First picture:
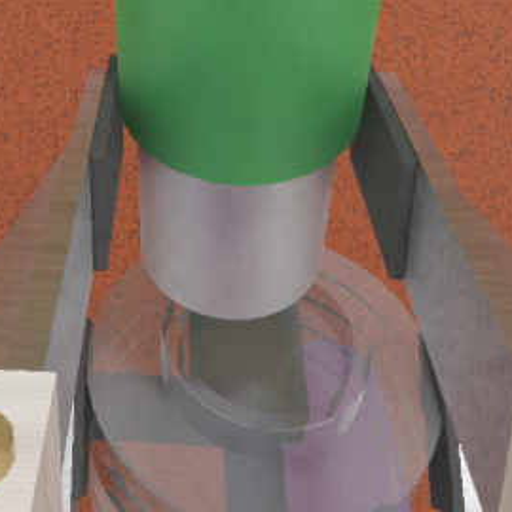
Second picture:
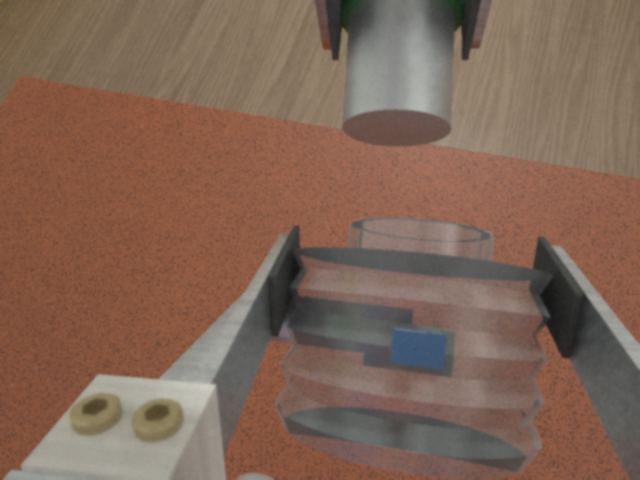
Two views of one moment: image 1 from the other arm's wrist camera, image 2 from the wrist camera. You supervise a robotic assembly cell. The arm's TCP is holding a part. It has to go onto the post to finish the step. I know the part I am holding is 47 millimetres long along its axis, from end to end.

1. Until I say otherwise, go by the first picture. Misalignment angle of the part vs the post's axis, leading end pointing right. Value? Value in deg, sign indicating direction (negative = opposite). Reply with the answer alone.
3.0
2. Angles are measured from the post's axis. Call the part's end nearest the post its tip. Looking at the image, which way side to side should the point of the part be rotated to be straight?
Left
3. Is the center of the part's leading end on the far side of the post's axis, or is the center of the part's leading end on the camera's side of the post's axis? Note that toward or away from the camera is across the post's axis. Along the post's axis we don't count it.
far side
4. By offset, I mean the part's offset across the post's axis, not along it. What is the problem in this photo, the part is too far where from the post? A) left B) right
B
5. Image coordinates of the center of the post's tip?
[230, 244]
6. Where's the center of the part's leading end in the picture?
[266, 334]
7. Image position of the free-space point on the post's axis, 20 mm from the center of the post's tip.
[225, 327]
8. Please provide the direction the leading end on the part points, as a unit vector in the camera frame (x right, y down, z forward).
[0.00, -0.77, -0.64]
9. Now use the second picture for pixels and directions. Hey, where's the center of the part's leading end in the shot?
[420, 230]
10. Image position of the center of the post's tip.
[395, 129]
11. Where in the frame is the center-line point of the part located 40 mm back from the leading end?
[403, 405]
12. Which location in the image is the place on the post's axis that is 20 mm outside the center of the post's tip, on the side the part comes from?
[391, 212]
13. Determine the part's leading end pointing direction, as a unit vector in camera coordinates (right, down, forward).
[0.12, -0.99, 0.11]
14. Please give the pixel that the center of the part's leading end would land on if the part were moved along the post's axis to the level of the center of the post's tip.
[423, 132]
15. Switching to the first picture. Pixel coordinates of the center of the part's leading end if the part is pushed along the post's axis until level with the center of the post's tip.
[276, 236]
